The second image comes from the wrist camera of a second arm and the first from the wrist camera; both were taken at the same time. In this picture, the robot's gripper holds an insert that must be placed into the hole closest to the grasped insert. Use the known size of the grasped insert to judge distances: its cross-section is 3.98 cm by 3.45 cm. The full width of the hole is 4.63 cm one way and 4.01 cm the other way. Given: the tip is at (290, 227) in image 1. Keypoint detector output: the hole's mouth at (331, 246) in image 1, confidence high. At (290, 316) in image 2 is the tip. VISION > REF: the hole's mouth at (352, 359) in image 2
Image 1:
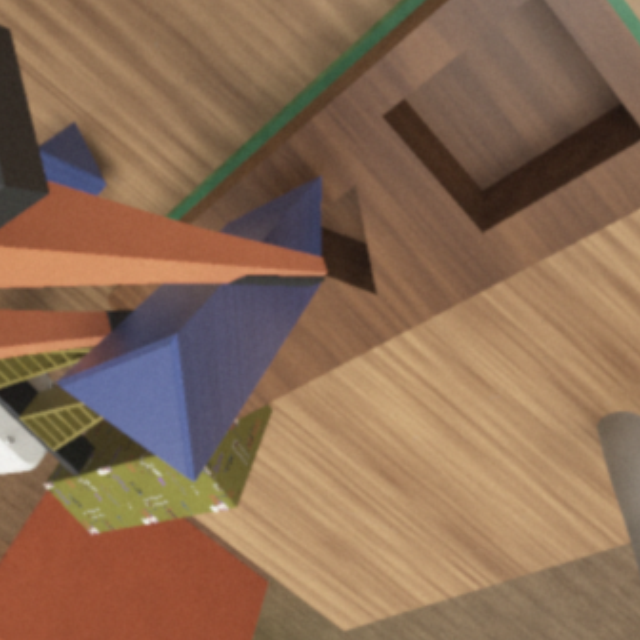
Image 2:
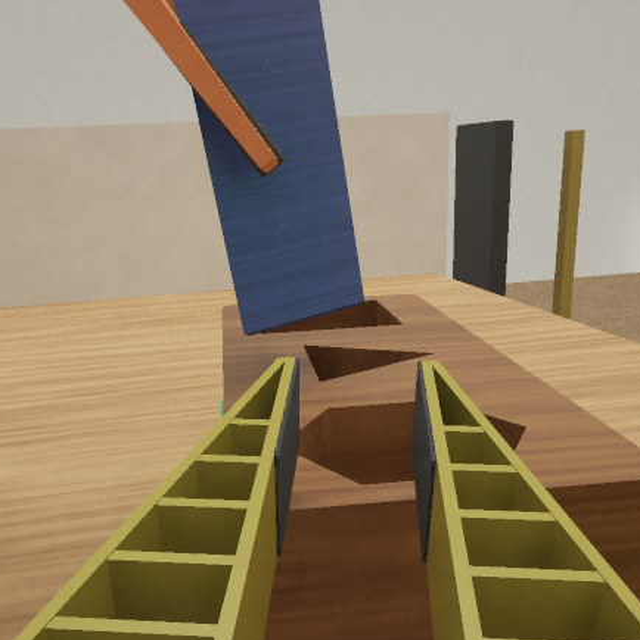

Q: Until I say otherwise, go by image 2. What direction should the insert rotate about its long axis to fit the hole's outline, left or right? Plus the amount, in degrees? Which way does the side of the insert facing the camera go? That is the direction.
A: right, 10 deg
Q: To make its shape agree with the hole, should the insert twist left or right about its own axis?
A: right
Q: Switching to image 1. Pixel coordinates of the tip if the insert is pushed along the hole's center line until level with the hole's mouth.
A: (299, 208)
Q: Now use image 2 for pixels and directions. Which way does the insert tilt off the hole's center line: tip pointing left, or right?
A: right
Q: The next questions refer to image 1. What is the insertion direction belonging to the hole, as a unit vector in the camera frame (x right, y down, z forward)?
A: [0.32, -0.55, 0.77]
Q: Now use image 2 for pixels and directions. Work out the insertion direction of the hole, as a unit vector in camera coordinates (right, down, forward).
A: [0.04, 0.93, 0.35]
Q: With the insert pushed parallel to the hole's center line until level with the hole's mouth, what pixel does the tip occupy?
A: (293, 362)
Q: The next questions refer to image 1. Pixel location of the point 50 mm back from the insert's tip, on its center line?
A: (234, 292)
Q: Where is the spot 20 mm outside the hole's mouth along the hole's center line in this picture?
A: (320, 274)
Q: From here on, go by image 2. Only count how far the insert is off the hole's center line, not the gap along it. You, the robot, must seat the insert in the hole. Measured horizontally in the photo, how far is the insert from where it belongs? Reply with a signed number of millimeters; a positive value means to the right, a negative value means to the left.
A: -18.7 mm
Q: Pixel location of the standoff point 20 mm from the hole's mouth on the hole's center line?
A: (351, 295)
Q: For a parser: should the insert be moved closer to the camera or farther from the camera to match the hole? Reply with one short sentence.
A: It should be moved farther from the camera.
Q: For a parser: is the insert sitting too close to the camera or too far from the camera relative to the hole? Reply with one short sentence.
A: It is too close to the camera.
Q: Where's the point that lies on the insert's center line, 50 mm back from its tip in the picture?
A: (258, 144)
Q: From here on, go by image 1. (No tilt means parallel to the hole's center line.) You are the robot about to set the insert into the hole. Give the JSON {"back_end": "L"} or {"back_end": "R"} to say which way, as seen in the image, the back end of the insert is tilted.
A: {"back_end": "L"}
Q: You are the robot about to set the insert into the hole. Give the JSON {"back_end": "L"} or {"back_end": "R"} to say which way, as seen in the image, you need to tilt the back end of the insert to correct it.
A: {"back_end": "R"}
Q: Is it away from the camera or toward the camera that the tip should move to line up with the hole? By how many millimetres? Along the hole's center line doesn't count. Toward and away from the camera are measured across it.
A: away, 9.6 mm
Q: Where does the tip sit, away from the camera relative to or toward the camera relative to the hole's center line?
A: toward
